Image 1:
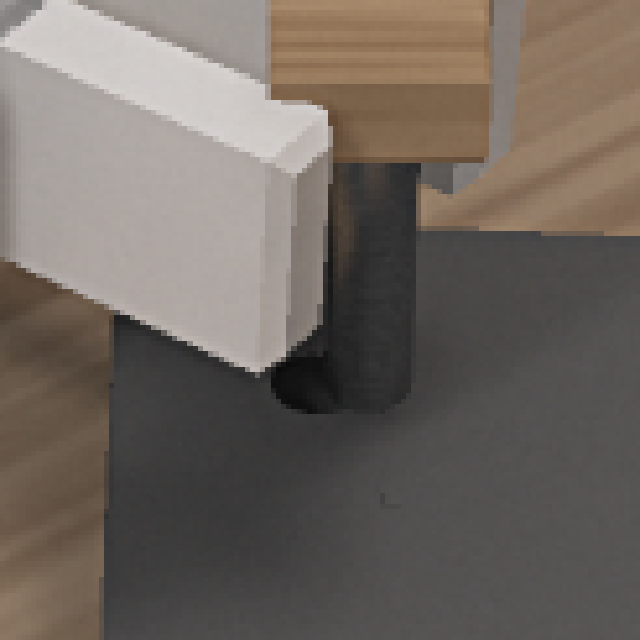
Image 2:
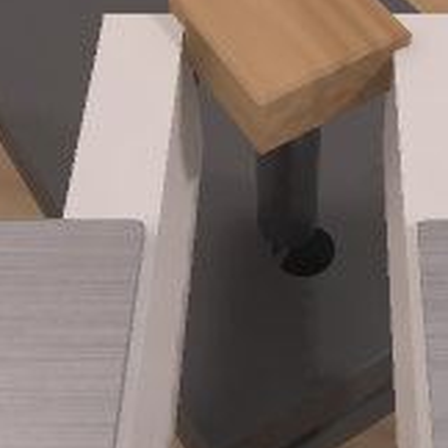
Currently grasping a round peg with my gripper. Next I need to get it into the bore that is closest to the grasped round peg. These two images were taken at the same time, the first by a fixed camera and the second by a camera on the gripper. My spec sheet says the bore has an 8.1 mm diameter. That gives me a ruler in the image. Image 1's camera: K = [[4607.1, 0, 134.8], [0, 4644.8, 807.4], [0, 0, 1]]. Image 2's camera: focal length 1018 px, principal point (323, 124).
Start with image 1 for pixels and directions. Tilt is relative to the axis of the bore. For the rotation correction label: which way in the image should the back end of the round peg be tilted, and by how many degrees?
Right, 3°
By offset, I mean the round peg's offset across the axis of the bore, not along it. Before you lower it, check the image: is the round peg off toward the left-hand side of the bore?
No
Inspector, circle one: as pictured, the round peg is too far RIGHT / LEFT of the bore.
Right
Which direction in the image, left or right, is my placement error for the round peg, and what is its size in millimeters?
Right, 4.4 mm
